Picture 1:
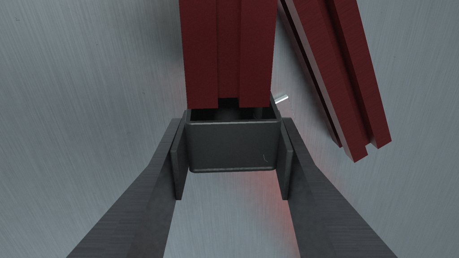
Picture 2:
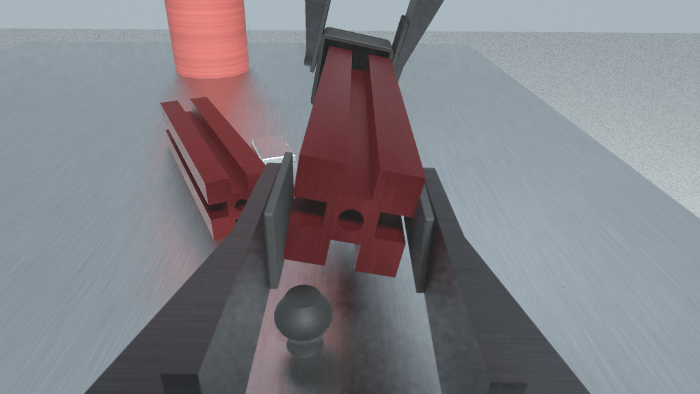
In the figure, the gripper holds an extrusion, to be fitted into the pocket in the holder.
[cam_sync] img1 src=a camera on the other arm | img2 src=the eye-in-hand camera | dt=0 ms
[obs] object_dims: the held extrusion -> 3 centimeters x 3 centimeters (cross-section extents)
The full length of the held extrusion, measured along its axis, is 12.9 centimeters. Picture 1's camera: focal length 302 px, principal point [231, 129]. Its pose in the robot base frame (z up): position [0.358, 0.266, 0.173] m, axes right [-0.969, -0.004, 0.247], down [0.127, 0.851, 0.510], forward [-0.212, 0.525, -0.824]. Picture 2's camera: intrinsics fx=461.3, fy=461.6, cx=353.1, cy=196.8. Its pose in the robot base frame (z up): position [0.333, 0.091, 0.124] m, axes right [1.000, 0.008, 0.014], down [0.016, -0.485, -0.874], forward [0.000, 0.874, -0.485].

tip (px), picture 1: [226, 90]
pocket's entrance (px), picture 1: [231, 100]
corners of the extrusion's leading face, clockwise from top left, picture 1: [191, 77], [258, 75], [269, 106], [187, 108]
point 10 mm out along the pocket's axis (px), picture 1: [231, 77]
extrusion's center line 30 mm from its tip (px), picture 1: [226, 13]
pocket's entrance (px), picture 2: [351, 78]
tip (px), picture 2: [354, 83]
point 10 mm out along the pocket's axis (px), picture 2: [350, 83]
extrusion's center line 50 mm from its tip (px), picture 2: [353, 116]
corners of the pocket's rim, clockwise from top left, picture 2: [325, 38], [390, 52], [375, 114], [314, 102]
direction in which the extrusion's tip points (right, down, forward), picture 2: [0.01, -0.48, 0.88]
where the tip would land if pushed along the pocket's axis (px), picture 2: [354, 81]
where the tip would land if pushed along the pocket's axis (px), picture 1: [226, 99]
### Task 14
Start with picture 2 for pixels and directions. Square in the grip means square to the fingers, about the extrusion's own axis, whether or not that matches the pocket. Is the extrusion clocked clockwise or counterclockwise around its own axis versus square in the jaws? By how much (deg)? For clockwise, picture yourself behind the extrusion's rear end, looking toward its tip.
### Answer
clockwise, 9.7 deg
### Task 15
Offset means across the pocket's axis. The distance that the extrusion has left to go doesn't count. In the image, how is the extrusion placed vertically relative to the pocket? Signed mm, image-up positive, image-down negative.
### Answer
-2 mm
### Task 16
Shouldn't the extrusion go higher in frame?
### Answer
Yes
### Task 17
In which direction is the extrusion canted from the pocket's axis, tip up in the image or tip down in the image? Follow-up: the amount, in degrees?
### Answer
0.0 deg
